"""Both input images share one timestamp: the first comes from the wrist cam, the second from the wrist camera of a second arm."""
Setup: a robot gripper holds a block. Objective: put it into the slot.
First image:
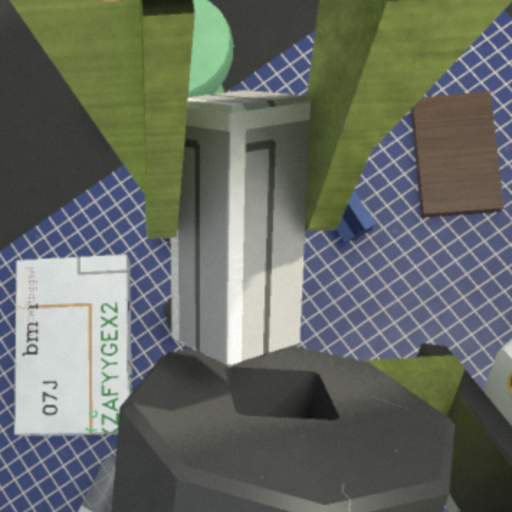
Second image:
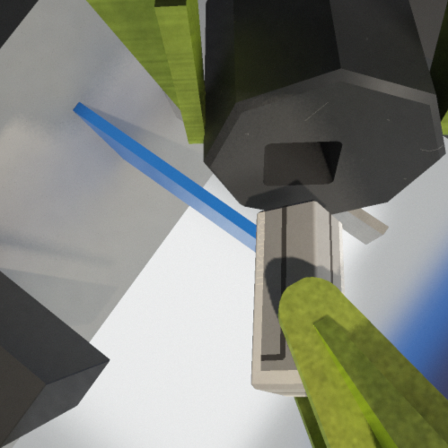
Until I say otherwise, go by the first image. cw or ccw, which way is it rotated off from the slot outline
ccw
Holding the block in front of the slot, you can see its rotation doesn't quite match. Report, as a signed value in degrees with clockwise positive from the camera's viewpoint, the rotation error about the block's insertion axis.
-31.6 degrees
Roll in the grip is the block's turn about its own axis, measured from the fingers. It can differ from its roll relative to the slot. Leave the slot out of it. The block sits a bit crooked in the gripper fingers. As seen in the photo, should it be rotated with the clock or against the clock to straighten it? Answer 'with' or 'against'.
with
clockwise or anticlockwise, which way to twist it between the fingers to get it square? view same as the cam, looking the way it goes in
clockwise
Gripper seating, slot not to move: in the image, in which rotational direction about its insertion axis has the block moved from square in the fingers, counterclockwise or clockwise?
Counterclockwise
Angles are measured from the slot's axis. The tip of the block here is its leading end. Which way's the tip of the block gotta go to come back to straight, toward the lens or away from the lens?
Away
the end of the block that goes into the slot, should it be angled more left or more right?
left
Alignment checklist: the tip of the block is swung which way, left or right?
right
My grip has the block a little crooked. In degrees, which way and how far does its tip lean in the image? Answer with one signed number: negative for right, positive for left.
-6.5°
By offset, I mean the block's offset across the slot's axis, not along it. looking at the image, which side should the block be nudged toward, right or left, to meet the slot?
right
